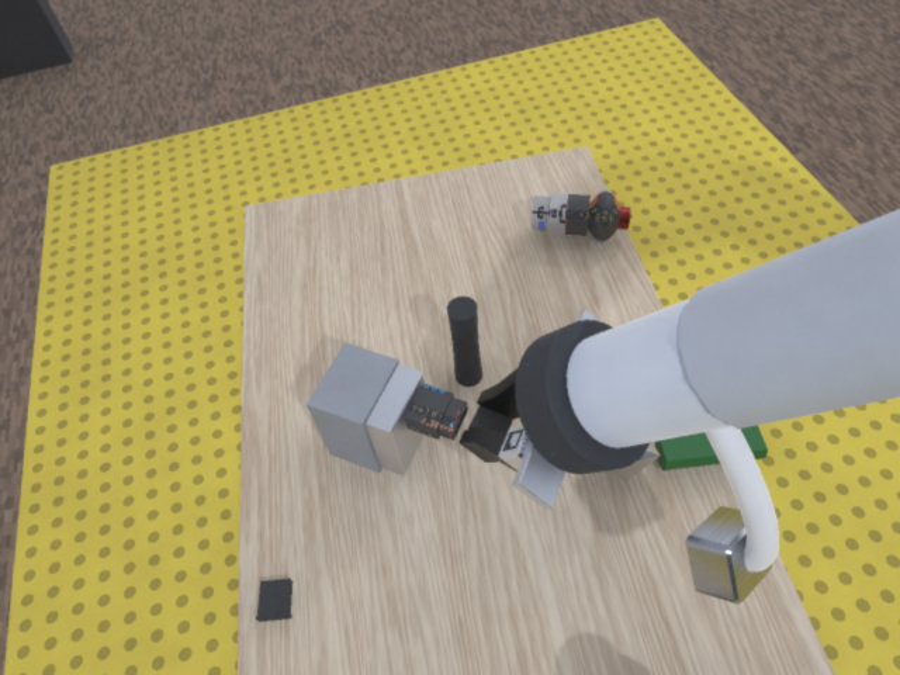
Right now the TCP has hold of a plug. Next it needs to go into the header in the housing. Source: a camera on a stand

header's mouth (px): [460, 421]

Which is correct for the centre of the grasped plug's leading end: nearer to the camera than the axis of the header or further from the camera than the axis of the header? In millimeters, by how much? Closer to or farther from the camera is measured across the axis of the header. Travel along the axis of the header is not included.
Unclear from this view: somewhere between 18.0 mm nearer and 2.0 mm nearer. I'd look again from closer, or from another side.

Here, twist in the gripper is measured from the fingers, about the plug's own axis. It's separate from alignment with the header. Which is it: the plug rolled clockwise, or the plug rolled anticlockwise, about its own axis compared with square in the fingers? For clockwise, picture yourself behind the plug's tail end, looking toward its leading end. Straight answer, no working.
clockwise
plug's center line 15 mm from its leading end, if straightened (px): [495, 426]
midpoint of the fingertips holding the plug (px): [484, 426]
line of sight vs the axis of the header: 76°
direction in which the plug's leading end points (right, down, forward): [-0.92, -0.33, 0.20]
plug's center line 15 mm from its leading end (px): [495, 427]
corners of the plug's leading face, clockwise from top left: [479, 405], [477, 412], [467, 433], [468, 426]

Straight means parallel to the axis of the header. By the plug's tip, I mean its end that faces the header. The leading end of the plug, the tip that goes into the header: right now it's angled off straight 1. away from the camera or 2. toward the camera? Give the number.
2
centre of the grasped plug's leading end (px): [473, 419]

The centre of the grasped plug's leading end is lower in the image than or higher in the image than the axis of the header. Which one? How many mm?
higher, 3.7 mm
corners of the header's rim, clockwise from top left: [466, 406], [466, 411], [455, 436], [454, 431]
